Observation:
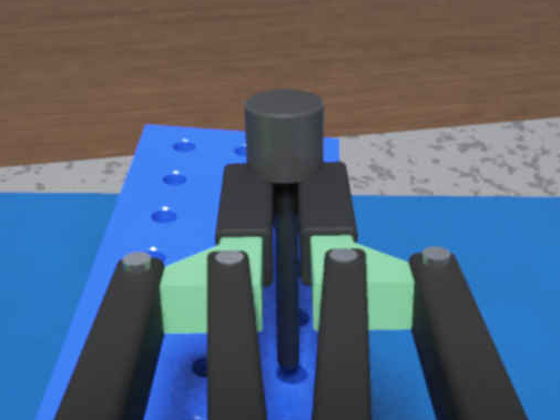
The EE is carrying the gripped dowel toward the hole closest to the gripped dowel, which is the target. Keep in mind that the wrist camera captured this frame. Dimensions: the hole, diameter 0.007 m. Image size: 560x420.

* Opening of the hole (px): [292, 372]
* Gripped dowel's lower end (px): [288, 367]
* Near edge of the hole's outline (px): [291, 382]
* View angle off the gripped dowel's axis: 54.2 degrees
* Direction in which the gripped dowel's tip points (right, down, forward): [0.01, 0.90, 0.44]
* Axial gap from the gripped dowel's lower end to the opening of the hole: 4 mm
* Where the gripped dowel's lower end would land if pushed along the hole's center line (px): [287, 381]
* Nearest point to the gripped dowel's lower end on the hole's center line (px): [293, 357]

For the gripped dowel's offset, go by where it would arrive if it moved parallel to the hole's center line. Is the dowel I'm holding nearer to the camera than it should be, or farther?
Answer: It's nearer than it should be.

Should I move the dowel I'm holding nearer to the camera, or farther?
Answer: I should move it farther.

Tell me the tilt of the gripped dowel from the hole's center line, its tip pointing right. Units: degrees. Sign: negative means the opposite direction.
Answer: 4.3

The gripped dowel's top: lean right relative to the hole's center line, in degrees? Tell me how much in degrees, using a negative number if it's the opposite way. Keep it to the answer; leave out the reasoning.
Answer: -4.3

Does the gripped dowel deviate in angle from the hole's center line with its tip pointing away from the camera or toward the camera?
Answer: Toward
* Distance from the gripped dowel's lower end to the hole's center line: 3 mm
